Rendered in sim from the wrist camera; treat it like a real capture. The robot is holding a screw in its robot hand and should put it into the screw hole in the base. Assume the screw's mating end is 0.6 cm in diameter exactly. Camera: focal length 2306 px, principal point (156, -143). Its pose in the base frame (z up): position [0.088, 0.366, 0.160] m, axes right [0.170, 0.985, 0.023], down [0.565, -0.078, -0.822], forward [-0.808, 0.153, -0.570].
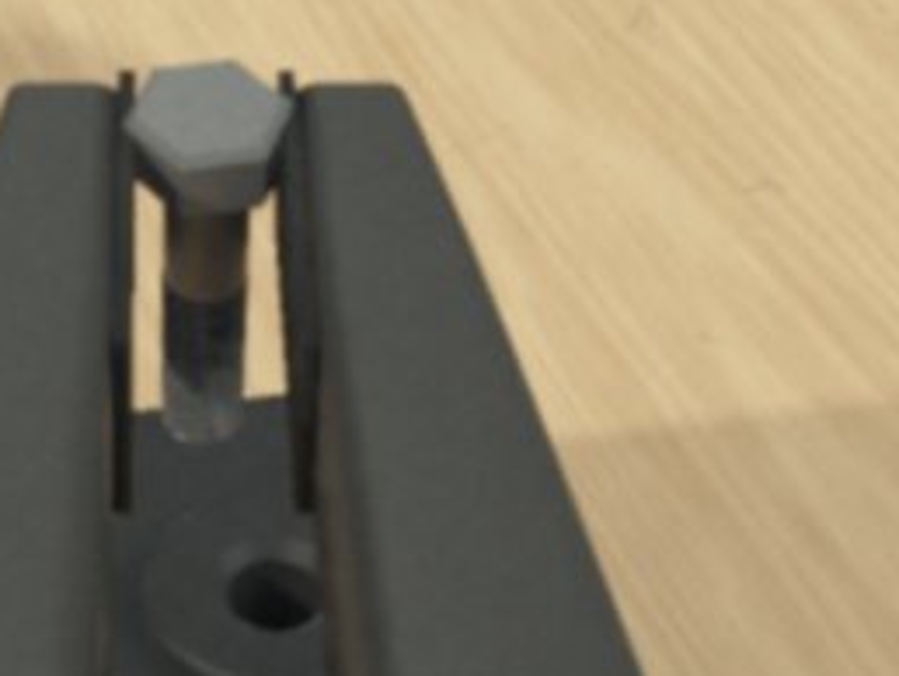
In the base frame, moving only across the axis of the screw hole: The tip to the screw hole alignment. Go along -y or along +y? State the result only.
+y
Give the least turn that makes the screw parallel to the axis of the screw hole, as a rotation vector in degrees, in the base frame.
[-2, -10, 0]
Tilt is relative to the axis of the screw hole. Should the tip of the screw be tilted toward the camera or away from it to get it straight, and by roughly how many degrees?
Toward the camera, 10°
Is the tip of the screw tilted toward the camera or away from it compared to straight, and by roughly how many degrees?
Away from the camera, 10°
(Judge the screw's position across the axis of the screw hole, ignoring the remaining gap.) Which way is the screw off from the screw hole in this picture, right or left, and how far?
Left, 5 mm
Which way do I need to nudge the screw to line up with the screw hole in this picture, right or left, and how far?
Right, 5 mm
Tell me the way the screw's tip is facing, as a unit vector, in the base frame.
[-0.03, 0.03, -1.00]
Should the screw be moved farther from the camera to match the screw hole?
No
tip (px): (202, 412)
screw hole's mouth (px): (275, 583)
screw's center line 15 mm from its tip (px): (205, 264)
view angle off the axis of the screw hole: 45°
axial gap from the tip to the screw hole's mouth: 14 mm
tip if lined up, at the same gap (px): (279, 431)
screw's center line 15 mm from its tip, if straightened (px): (204, 238)
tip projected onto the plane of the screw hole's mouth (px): (200, 563)
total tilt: 10°
